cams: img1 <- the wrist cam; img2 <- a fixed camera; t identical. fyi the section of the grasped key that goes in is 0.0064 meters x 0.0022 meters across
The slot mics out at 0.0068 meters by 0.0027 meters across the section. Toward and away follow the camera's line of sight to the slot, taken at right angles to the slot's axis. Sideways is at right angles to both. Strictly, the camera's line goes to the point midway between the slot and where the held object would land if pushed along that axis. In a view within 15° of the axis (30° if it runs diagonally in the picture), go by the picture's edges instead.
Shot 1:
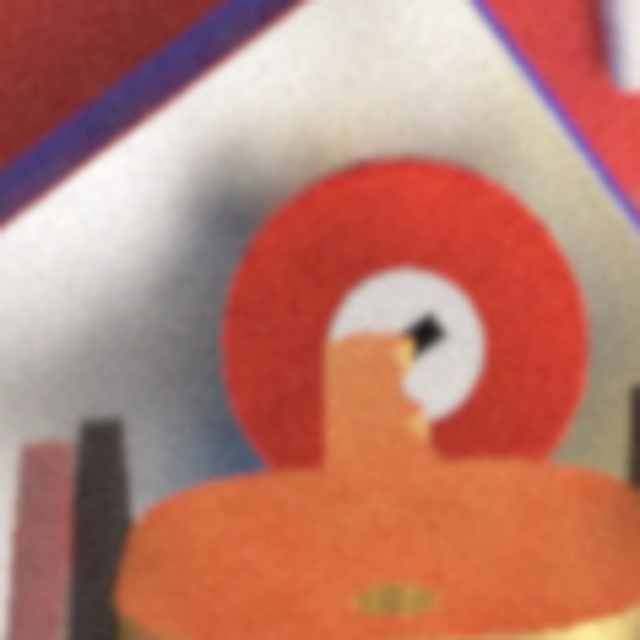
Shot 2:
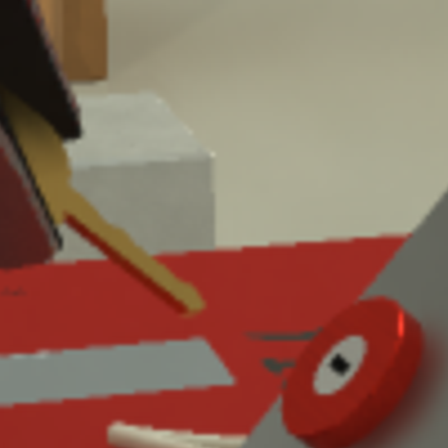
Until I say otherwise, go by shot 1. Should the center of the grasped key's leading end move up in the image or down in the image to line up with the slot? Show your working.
Tip at (371, 346), slot at (406, 347)
Gap along the axis ≈ 28.3 mm
Pushed straight in, it lands at (356, 271)
Its miss has a component of 76.1 px up in the image
Scale that way ≈ 12.26 px/mm
Offset = 76.1 / 12.26 = 6.2 mm
Final answer: Down
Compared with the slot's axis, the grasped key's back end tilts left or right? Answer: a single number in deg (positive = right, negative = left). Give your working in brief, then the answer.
Tip at (371, 346)
50 mm back along its center line: (395, 602)
If it were straight, that would be at (415, 573)
The difference has a component of 19.6 px left
At about 20.91 px/mm, that's 19.6 / 20.91 = 0.9 mm
Its back end leans asin(0.9 / 50) = 1° that way, so its tip points right
Final answer: -1
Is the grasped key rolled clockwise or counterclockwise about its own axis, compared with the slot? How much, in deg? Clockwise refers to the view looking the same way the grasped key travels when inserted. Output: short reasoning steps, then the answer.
Across its tip, its midline runs from (357, 347) to (385, 346)
Matched to the slot, that would run from (360, 355) to (382, 338)
So it's rolled about 33° clockwise
Final answer: 33° clockwise
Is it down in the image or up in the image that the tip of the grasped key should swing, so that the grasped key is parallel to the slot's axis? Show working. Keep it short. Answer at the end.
Tip at (371, 346)
50 mm back along its center line: (395, 602)
If it were straight, that would be at (415, 573)
The difference has a component of 29.0 px down in the image
At about 20.68 px/mm, that's 29.0 / 20.68 = 1.4 mm
Its back end leans asin(1.4 / 50) = 2° that way, so its tip points up in the image
Final answer: Down
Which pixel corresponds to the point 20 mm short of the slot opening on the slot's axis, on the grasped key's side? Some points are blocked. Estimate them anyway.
(422, 407)
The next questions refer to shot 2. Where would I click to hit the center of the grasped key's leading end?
(198, 308)
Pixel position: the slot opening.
(339, 365)
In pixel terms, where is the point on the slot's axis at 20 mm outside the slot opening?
(260, 302)
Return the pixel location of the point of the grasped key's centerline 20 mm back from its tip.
(116, 243)
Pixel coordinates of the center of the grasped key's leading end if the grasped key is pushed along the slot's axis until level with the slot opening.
(312, 397)
